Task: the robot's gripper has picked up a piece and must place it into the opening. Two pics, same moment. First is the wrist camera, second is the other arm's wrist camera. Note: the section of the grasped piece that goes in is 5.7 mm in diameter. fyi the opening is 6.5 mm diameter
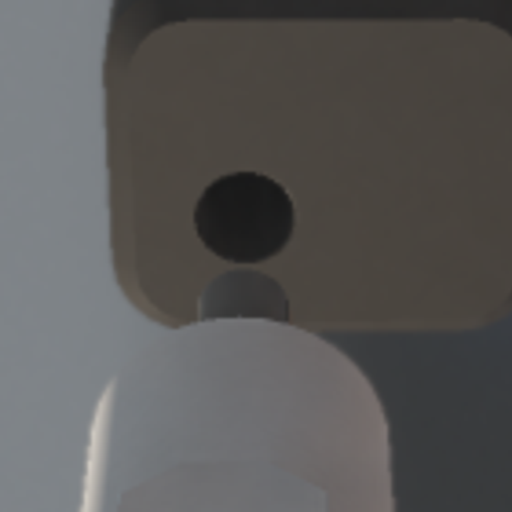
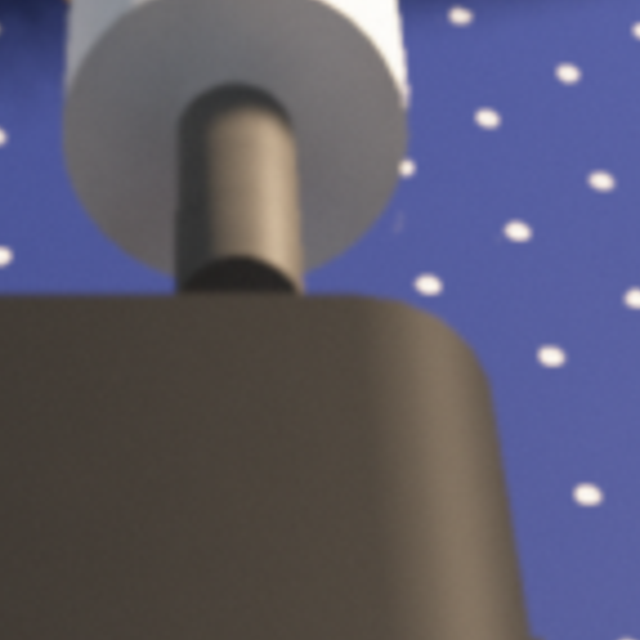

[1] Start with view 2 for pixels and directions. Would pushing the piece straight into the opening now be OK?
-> Yes. It's lined up and straight, so guide it straight in.

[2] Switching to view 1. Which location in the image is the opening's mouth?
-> (245, 217)

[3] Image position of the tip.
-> (243, 307)

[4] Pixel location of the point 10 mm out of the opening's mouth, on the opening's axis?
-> (244, 287)

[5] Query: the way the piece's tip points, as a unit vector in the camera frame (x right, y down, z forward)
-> [-0.03, -0.50, 0.87]

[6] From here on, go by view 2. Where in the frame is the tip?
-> (240, 309)

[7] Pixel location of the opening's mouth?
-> (249, 470)

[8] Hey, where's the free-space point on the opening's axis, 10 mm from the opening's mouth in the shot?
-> (245, 344)

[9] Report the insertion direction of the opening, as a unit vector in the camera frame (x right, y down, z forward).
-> [0.00, 0.53, -0.85]

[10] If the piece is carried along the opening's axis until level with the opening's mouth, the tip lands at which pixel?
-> (245, 469)

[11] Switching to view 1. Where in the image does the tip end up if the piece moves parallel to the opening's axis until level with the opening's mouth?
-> (245, 215)
